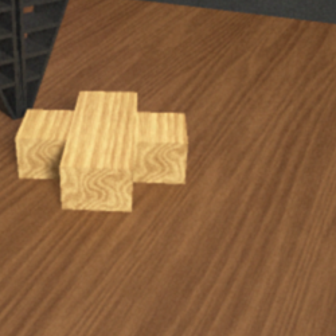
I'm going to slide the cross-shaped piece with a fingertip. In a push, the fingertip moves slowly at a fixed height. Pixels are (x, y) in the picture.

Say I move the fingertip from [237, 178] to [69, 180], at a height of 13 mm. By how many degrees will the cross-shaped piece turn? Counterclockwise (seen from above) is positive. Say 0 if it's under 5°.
-37
